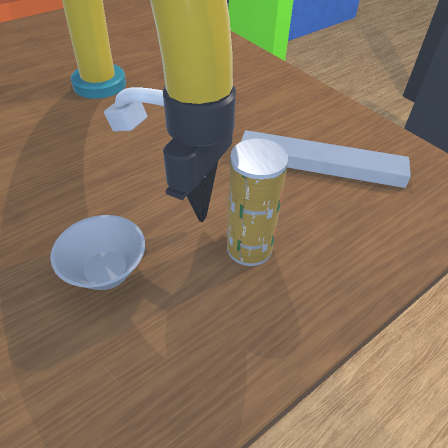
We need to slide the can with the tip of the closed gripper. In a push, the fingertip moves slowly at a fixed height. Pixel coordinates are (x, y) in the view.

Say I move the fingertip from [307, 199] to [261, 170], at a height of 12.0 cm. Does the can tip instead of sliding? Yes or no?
Yes
